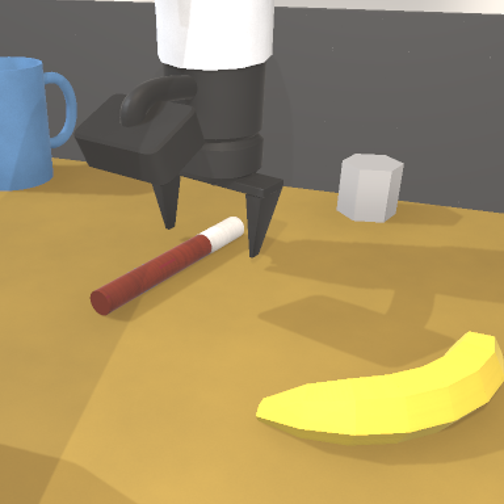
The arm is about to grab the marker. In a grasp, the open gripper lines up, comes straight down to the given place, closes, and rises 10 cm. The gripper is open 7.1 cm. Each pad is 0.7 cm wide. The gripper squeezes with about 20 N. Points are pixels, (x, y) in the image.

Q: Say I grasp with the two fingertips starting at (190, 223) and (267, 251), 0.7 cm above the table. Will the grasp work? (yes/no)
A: yes
